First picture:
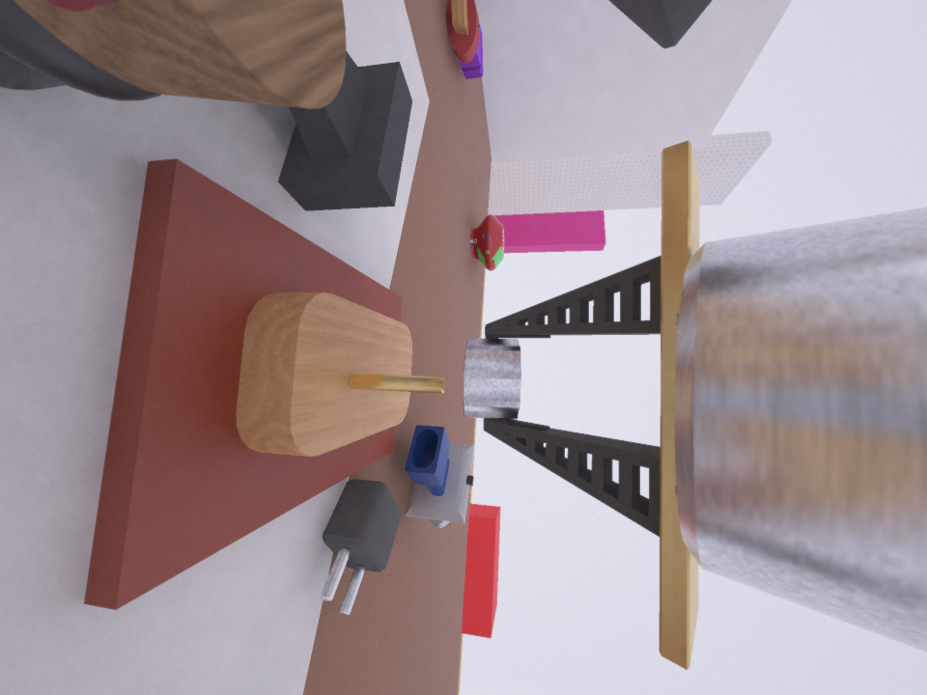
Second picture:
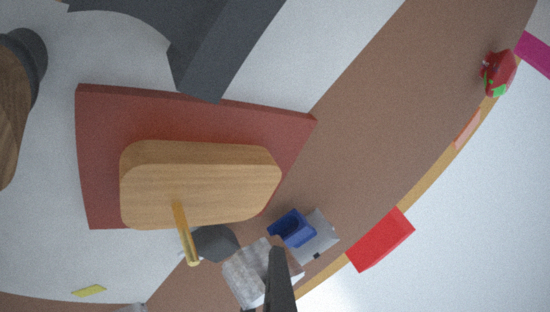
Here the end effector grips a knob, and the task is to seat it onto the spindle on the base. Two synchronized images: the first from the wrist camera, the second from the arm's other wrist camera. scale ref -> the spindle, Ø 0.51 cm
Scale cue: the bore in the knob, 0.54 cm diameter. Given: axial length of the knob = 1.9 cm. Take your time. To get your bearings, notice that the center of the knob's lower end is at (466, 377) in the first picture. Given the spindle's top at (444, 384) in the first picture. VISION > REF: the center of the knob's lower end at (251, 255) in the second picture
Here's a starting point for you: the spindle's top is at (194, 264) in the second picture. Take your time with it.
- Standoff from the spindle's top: 1.9 mm
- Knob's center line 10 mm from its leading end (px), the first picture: (492, 377)
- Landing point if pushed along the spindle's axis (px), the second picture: (249, 251)
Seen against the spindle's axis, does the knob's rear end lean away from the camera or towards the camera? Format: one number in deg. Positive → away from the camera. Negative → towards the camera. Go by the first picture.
7
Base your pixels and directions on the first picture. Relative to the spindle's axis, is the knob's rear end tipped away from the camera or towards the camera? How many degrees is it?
7° away
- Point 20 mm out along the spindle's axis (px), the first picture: (510, 387)
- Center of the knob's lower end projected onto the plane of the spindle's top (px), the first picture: (461, 376)
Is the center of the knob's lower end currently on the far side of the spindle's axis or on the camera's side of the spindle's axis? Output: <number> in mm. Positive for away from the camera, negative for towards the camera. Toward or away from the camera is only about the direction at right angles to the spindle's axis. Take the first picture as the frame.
24.6
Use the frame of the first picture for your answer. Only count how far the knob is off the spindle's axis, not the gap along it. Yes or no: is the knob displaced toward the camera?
No
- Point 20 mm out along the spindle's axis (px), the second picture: (211, 310)
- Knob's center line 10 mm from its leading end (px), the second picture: (263, 274)
